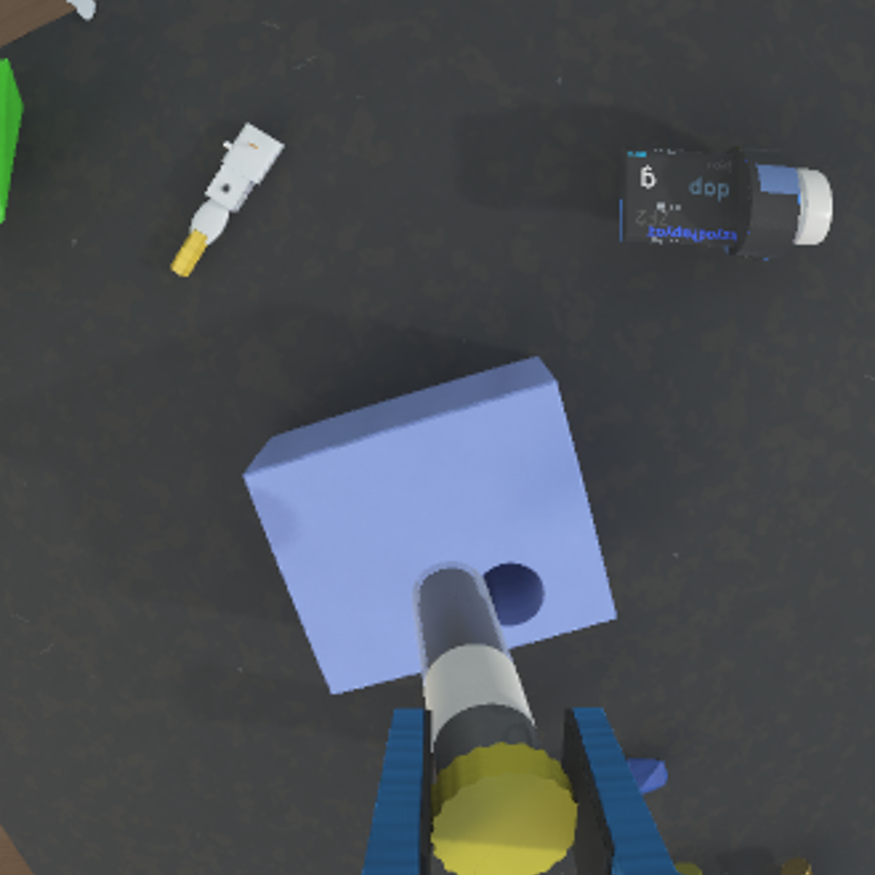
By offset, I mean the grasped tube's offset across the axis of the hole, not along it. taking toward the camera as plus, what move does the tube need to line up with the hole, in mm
-14.3 mm

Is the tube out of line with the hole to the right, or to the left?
left

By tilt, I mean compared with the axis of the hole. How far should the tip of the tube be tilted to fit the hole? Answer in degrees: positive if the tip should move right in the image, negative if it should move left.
+5°

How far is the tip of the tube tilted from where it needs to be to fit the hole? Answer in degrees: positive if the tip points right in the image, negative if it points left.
-5°

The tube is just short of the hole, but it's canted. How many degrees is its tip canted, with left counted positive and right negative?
+5°
